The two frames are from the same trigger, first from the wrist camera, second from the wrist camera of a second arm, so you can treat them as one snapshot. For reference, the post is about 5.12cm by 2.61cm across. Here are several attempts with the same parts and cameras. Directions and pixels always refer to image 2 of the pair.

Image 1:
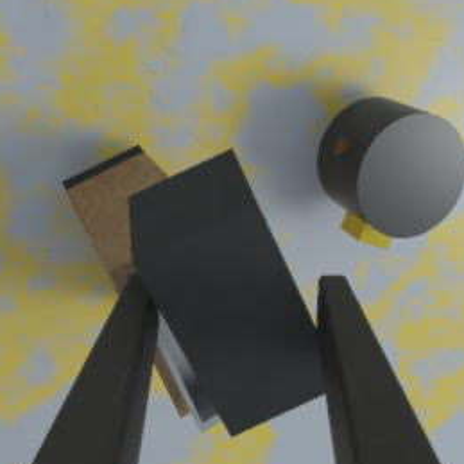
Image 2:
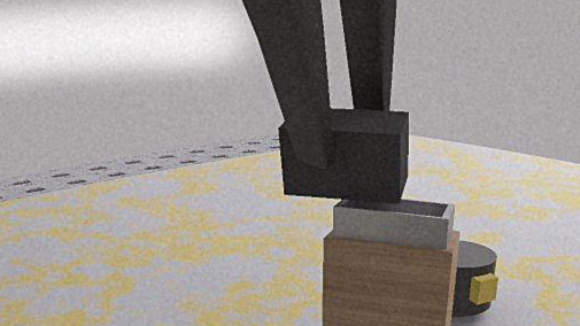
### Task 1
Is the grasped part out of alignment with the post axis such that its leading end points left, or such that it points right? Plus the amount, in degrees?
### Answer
right, 2.8 deg

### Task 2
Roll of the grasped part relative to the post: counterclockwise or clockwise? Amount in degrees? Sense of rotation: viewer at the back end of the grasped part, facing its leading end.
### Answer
counterclockwise, 3.6 deg

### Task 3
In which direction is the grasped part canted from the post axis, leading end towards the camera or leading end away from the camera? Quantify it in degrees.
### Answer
away, 13.1 deg

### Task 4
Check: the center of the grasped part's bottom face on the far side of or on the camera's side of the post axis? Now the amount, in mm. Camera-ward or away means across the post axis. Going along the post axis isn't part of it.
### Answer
far side, 18.5 mm

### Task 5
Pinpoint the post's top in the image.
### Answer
(396, 205)

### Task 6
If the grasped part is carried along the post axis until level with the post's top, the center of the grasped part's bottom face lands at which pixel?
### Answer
(347, 193)

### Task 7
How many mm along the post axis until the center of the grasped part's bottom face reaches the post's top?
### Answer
3.8 mm

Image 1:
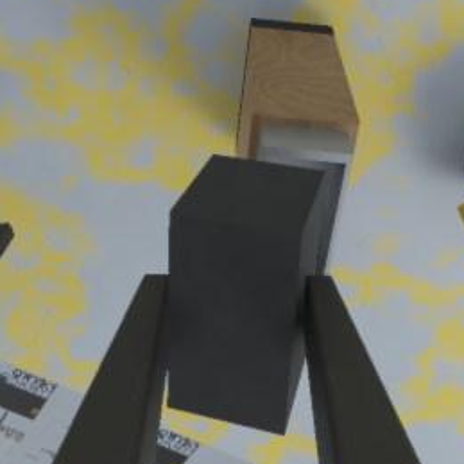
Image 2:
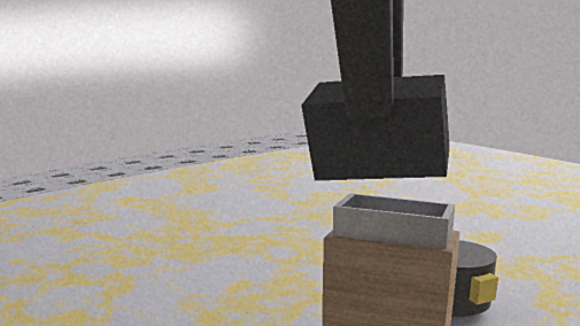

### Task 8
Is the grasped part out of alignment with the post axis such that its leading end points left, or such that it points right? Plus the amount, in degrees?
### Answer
right, 8.2 deg

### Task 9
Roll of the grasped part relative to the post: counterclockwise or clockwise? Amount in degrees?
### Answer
counterclockwise, 4.3 deg

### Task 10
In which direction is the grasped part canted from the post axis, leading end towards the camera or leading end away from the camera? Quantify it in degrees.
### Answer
away, 13.7 deg

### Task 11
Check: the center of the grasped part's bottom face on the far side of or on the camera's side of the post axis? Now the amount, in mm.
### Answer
camera's side, 9.8 mm

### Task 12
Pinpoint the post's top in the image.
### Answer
(396, 205)

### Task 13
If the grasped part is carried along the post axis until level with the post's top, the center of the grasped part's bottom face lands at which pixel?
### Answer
(382, 210)

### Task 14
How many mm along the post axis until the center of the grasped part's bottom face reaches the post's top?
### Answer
20.8 mm

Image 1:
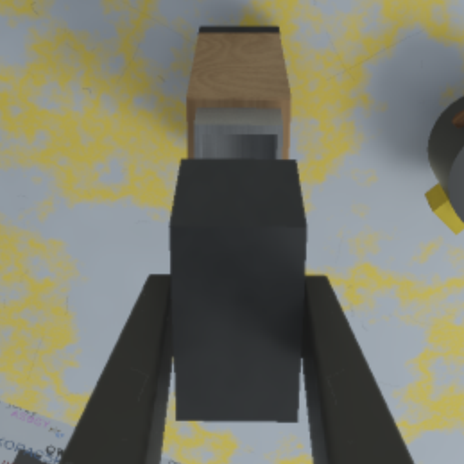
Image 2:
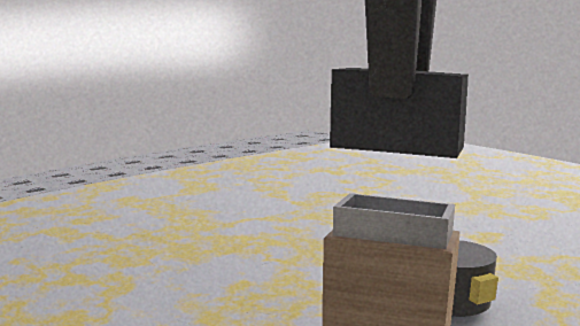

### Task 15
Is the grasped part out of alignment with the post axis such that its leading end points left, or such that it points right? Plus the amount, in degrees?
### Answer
0.0 deg

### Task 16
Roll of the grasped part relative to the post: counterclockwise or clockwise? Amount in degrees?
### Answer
0.0 deg

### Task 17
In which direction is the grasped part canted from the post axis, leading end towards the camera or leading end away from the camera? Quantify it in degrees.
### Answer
0.0 deg

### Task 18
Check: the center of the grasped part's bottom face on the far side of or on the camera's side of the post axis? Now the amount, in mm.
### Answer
0.0 mm

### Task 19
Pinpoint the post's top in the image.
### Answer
(396, 205)

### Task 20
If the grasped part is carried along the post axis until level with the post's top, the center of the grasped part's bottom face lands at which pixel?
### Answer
(396, 205)

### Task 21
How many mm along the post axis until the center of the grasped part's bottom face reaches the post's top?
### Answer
26.4 mm

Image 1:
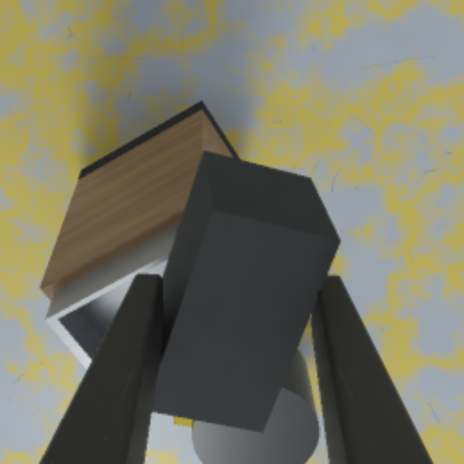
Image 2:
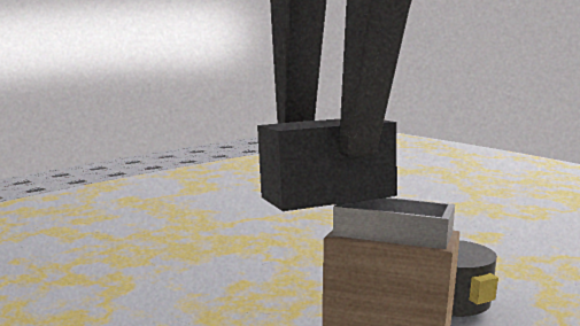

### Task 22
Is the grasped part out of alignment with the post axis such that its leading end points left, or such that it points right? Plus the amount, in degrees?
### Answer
right, 3.2 deg

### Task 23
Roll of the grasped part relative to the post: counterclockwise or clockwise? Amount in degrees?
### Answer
counterclockwise, 41.6 deg

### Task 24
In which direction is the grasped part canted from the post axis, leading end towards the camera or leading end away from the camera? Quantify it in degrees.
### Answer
towards, 1.4 deg

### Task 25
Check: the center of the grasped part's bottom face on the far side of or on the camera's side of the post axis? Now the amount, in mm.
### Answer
far side, 1.7 mm

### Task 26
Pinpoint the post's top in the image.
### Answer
(396, 205)

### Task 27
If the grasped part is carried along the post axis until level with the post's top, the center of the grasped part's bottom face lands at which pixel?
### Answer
(328, 201)

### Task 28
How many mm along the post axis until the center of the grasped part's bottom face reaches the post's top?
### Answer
2.1 mm
